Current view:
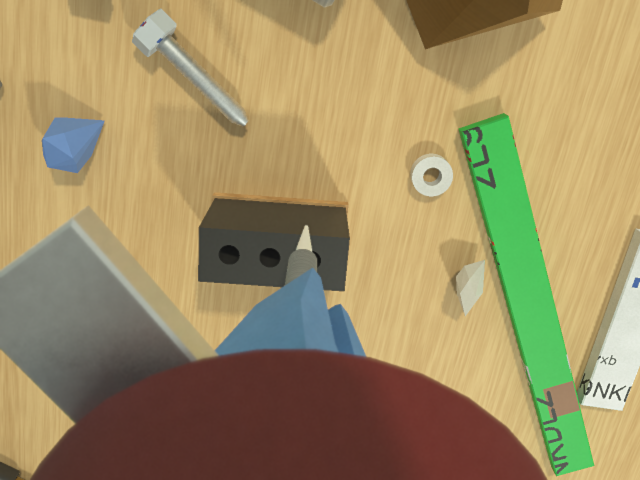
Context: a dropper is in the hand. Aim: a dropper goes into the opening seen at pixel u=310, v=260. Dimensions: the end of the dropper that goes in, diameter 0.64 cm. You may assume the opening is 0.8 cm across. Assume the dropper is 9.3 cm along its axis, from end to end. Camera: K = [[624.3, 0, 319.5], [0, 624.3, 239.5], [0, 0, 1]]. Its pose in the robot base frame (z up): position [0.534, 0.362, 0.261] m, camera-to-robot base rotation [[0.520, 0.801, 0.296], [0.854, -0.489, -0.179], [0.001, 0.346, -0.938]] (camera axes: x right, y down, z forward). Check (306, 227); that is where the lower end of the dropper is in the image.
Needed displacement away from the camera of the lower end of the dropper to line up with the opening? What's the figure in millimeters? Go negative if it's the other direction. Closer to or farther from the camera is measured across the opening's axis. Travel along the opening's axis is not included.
+17
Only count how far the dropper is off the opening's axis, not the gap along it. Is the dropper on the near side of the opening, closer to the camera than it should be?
Yes
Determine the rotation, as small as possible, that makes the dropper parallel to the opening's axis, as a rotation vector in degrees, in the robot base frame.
[-1, 0, 0]
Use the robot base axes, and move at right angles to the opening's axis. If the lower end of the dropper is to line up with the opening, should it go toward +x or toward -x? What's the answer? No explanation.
+x
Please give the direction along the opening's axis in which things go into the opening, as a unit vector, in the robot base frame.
[0.00, 0.00, -1.00]
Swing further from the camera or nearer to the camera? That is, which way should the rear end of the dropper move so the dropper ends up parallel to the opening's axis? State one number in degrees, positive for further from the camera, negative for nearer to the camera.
-1
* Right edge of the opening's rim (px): (321, 261)
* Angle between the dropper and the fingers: 2 deg
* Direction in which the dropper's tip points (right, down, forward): [0.01, -0.36, 0.93]
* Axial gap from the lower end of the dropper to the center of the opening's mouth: 12 mm
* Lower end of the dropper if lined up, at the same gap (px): (310, 272)
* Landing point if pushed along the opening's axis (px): (306, 216)
